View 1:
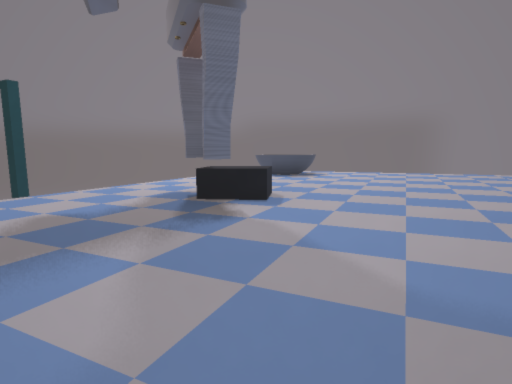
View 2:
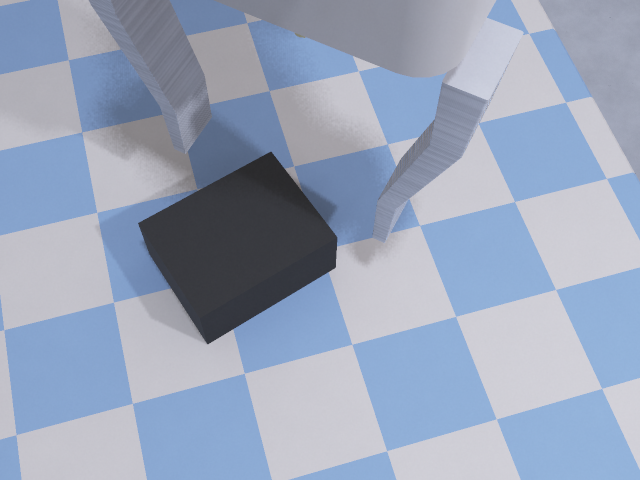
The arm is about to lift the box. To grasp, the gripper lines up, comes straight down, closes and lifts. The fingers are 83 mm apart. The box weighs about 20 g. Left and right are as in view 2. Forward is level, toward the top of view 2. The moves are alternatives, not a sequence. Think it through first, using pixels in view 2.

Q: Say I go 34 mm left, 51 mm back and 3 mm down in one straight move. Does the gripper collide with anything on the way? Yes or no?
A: Path of the gripper's tip: (288, 174) to (195, 294)
Height above the table: 35 mm to 32 mm
Nothing is in the way.
Answer: No

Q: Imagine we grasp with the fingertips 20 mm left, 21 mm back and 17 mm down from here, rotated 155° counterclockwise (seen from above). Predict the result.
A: Open fingertips: (181, 172) and (300, 317)
Their height above the table: 18 mm
Way in: clear.
The fingers overlap it by 9 mm from their tips.
Width at the pads: 50 mm
Once gripped, the pads press on it head-on.
Weight: about 20 g
Center of mass: (239, 246), 0 mm horizontally from the middle of where it's gripped
The pads can hold that.
Answer: It's held firmly, and lifts cleanly.

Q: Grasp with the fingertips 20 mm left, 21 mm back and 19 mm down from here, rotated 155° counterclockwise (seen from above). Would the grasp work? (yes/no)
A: Open fingertips: (183, 175) and (301, 319)
Their height above the table: 16 mm
Way in: clear.
The fingers overlap it by 11 mm from their tips.
Width at the pads: 49 mm
Once gripped, the pads press on it head-on.
Weight: about 20 g
Center of mass: (239, 246), 0 mm horizontally from the middle of where it's gripped
The pads can hold that.
Answer: yes

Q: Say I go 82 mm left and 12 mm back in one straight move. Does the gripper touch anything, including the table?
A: Path of the gripper's tip: (288, 174) to (78, 199)
Height above the table: 35 mm to 35 mm
Nothing is in the way.
Answer: No.

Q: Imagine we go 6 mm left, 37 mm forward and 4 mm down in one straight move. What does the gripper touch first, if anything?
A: Path of the gripper's tip: (288, 174) to (275, 105)
Height above the table: 35 mm to 31 mm
Nothing is in the way.
Answer: Nothing
